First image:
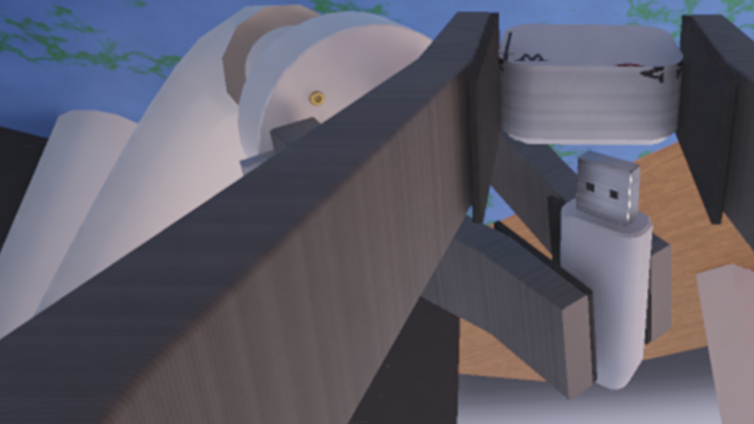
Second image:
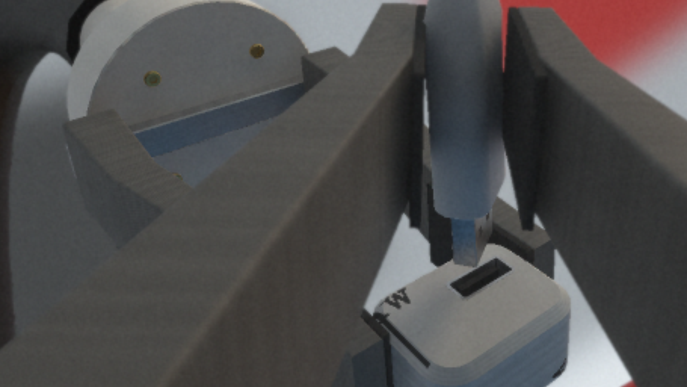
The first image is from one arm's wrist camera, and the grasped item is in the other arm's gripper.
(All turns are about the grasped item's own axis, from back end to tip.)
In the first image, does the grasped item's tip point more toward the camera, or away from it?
toward

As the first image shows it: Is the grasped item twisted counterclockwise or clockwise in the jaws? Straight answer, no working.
counterclockwise

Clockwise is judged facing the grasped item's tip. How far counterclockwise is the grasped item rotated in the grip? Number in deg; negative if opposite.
18.7

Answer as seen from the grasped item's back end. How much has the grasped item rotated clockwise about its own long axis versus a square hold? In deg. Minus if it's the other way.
18.7

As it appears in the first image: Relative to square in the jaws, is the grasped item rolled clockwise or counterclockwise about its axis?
counterclockwise
